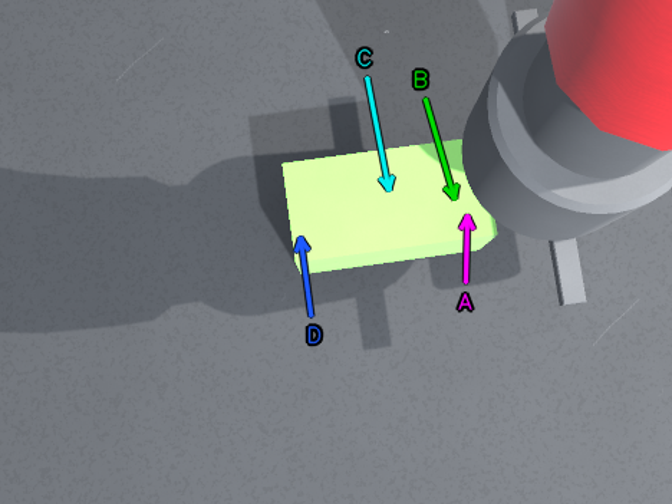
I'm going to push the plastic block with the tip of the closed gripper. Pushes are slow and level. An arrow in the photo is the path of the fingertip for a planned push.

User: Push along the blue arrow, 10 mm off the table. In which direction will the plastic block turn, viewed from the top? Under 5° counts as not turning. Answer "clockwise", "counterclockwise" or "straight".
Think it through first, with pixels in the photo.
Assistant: The push goes from (311, 315) to (300, 238).
In the photo, it goes mostly up.
The center of mass is at (386, 209). Projected to the push's height, it's at (384, 214).
The push's line passes left of the center of mass.
Pushing up, left of the center of mass, turns it clockwise.
Answer: clockwise
